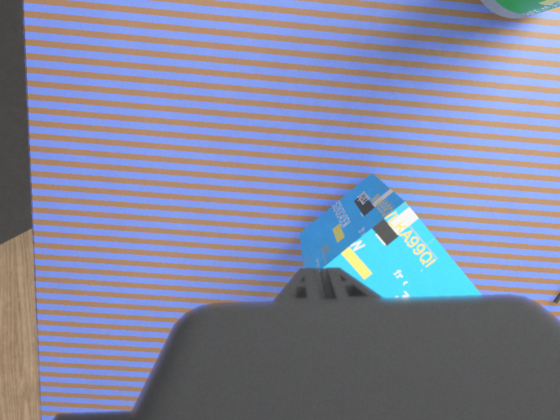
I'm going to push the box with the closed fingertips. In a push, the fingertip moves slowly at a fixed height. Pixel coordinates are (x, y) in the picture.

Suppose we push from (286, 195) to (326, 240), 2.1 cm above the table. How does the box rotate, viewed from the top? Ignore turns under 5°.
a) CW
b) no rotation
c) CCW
c
